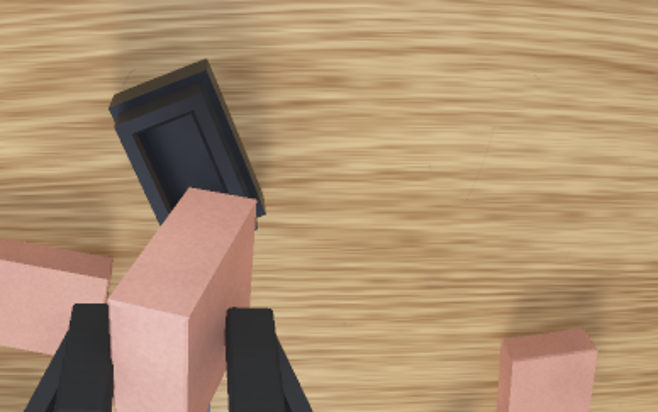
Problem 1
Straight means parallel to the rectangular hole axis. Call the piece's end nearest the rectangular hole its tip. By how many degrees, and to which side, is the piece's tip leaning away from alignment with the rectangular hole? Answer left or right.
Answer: 17.5 degrees, right

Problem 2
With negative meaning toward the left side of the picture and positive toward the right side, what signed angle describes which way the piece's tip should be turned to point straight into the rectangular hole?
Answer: -17.5°

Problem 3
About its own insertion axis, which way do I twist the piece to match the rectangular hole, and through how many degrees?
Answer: Counterclockwise, through 24.3 degrees.

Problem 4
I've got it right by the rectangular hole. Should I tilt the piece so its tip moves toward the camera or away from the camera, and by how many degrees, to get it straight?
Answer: Tip away from the camera, 6.7°

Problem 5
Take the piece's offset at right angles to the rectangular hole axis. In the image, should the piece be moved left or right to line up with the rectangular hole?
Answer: Left

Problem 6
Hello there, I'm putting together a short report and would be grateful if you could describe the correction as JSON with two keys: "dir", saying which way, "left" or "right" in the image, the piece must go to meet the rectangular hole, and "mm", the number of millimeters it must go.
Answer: {"dir": "left", "mm": 7.7}

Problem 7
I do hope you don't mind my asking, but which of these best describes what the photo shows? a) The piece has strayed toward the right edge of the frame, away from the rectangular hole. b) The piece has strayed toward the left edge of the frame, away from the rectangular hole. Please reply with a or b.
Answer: a

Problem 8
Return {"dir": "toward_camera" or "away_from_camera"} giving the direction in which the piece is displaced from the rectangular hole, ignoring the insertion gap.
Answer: {"dir": "toward_camera"}
